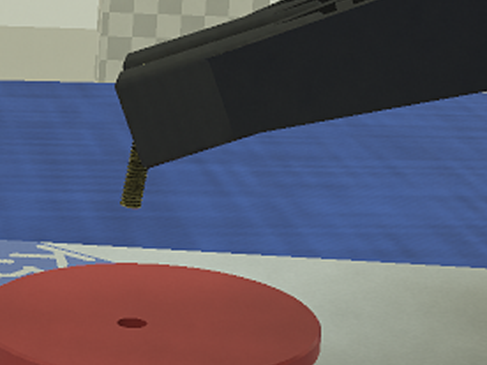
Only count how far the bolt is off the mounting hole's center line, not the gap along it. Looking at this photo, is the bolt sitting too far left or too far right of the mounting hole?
It's sitting too far left.
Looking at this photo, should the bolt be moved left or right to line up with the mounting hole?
It should be moved right.
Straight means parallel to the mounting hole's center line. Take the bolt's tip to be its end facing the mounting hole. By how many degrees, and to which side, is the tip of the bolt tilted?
8° to the left
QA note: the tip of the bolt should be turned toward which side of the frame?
Right
